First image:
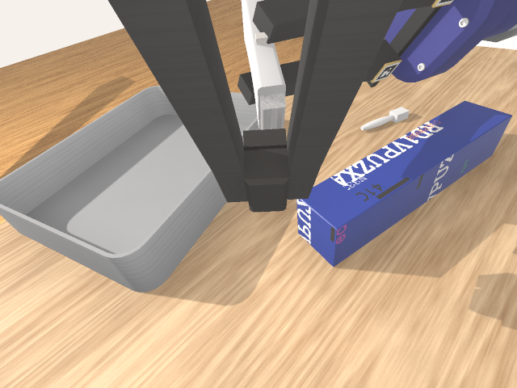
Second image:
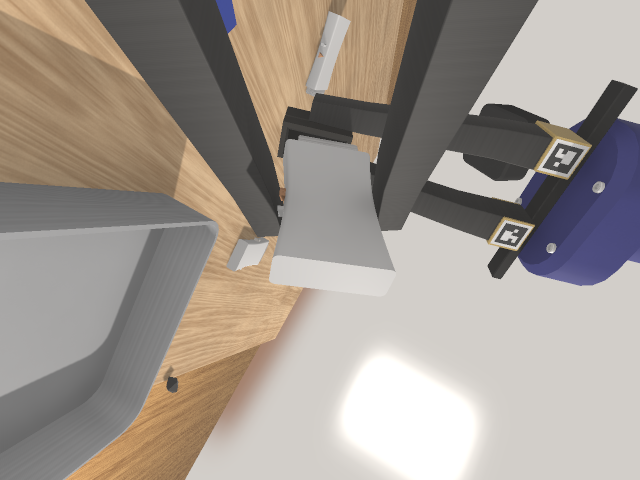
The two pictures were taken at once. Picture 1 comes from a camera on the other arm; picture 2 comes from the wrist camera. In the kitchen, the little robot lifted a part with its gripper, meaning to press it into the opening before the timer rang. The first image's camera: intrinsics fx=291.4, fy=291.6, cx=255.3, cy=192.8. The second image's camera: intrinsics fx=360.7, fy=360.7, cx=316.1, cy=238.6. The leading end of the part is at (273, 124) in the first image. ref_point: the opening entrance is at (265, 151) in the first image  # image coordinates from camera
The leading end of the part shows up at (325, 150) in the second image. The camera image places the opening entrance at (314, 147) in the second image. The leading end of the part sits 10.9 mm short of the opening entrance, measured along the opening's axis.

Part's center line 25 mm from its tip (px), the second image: (327, 183)
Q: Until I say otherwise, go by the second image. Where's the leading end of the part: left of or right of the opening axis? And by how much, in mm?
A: 5 mm right
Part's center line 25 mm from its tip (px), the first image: (265, 81)
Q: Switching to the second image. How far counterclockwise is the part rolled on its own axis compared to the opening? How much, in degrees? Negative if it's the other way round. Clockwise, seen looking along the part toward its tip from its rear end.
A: 1
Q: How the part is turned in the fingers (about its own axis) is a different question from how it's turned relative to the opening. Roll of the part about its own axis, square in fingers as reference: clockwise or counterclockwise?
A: Clockwise
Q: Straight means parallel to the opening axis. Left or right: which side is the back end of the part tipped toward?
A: Right
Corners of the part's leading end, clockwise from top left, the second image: (300, 135), (355, 145), (349, 164), (296, 155)
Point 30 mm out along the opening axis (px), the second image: (311, 177)
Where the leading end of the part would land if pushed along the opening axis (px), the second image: (326, 140)
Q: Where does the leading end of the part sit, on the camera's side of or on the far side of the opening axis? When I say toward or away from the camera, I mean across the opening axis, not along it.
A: Camera's side
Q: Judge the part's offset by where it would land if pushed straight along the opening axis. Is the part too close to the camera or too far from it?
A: Too close
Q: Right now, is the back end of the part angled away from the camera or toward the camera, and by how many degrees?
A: Away from the camera, 6 degrees
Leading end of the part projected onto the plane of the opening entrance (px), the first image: (274, 144)
